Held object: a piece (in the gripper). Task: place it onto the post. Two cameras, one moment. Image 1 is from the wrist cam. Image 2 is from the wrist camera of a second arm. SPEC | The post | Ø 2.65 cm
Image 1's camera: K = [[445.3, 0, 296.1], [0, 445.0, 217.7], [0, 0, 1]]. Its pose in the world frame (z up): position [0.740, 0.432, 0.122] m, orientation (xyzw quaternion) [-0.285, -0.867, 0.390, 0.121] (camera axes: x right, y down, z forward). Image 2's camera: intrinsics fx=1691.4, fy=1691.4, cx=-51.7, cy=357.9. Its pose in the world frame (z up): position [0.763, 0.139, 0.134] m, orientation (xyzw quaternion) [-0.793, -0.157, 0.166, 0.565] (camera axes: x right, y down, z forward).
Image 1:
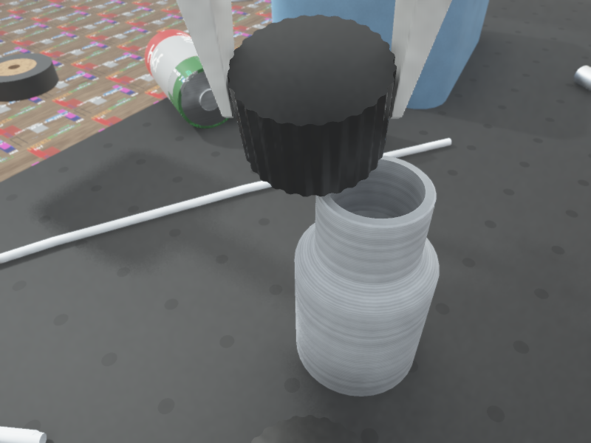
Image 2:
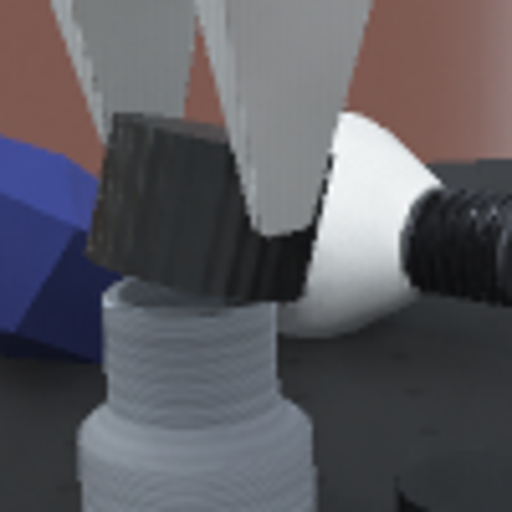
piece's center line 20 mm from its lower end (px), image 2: (222, 137)
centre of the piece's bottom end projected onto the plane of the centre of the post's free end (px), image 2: (195, 320)
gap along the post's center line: 7 mm
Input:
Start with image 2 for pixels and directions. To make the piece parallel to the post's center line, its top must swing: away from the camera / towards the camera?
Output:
towards
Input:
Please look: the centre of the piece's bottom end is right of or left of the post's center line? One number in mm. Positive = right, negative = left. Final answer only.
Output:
1
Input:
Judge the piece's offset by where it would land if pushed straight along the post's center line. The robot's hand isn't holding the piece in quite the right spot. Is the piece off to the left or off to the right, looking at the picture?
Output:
It's off to the right.
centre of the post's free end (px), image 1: (375, 186)
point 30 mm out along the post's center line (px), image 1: (393, 52)
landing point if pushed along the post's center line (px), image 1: (313, 165)
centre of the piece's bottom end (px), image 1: (313, 140)
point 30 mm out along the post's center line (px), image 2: (178, 96)
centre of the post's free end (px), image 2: (187, 290)
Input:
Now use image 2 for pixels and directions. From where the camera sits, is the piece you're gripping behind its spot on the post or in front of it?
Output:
In front
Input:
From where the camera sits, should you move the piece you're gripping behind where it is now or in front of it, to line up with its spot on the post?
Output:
Behind
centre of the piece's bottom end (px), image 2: (193, 274)
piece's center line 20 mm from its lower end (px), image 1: (310, 66)
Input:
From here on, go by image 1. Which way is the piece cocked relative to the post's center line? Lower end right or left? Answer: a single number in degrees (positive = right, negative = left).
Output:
1
